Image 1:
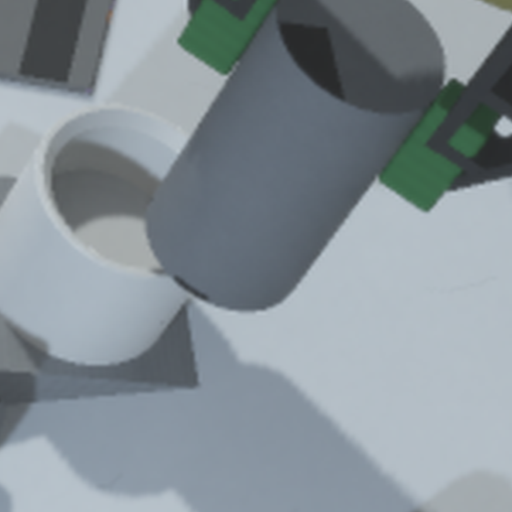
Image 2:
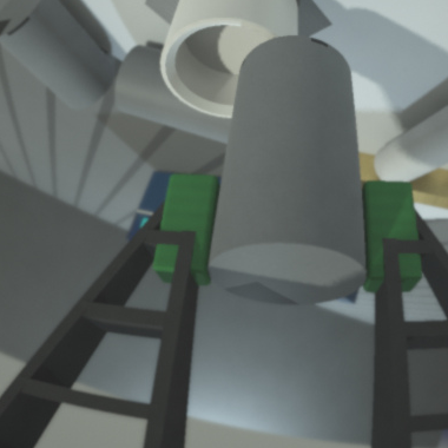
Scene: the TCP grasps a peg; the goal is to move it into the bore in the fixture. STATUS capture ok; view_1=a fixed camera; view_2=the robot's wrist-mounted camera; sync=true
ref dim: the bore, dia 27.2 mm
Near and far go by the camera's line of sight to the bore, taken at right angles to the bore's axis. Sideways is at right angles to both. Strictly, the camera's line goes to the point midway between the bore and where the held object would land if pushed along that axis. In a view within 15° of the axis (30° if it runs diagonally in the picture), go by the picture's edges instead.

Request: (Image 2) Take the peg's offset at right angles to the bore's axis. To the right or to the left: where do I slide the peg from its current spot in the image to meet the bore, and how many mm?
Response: To the left, 16 mm

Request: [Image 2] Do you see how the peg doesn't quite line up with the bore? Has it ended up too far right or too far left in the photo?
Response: It's ended up too far right.

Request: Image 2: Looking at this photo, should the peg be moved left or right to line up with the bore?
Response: It should be moved left.

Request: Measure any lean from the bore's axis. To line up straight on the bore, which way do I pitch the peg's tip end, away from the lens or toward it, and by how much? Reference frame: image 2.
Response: Toward the lens, 3°

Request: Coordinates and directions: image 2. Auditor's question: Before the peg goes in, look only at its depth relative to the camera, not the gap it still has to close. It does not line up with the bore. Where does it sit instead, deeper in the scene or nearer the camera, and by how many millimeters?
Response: Nearer the camera, 1 mm

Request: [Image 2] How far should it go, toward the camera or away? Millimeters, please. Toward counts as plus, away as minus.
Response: -1 mm
